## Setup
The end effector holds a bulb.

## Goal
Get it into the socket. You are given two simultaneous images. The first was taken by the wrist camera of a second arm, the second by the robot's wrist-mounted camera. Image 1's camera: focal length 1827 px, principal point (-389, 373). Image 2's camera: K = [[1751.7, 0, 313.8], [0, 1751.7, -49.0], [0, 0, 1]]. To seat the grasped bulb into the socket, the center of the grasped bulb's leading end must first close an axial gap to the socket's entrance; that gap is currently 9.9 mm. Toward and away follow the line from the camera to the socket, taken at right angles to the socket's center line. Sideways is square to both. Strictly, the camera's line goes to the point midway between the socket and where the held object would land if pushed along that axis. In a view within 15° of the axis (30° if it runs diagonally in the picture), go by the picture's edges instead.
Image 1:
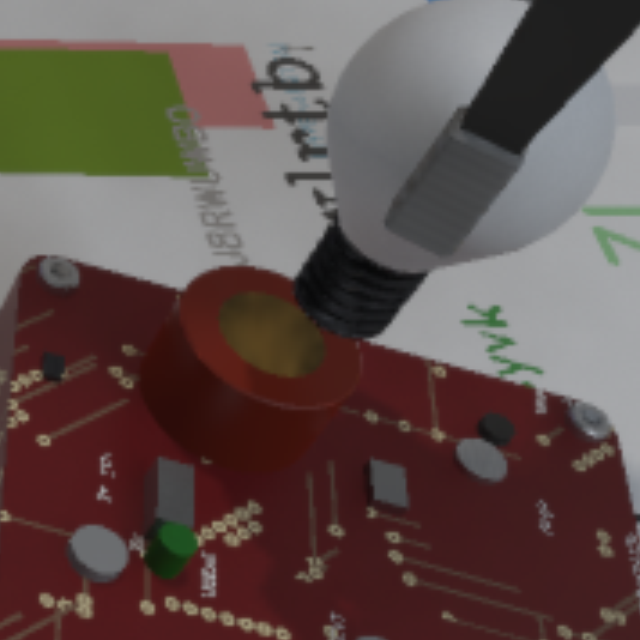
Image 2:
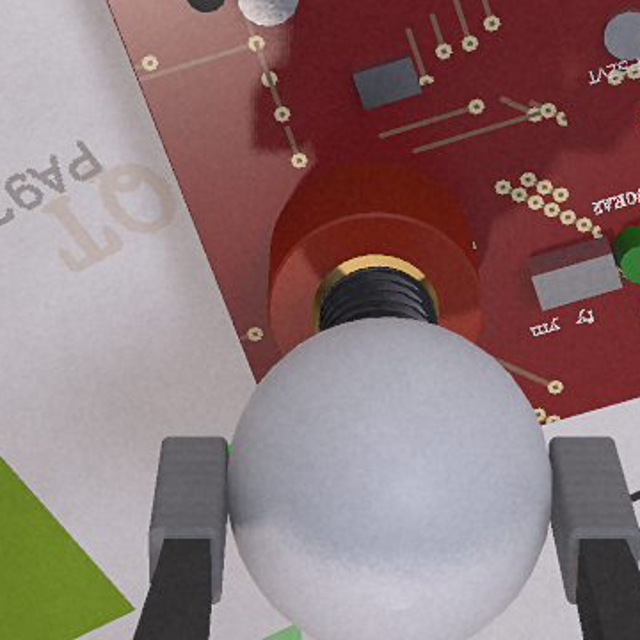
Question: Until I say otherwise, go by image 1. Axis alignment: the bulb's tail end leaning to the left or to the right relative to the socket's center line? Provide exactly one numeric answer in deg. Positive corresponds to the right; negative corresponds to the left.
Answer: 0.0

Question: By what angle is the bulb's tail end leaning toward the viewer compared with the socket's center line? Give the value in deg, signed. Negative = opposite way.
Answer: 0.0
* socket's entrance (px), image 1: (271, 333)
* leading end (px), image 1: (339, 303)
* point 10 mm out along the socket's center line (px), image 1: (304, 286)
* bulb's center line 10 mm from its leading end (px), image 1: (375, 253)
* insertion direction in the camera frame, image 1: [-0.17, 0.63, 0.76]
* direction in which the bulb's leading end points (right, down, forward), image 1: [-0.17, 0.63, 0.76]
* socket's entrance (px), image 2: (375, 312)
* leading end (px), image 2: (377, 316)
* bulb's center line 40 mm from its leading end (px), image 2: (391, 531)
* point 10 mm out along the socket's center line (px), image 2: (378, 355)
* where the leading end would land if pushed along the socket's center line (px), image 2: (374, 275)
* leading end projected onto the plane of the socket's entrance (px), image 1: (305, 350)
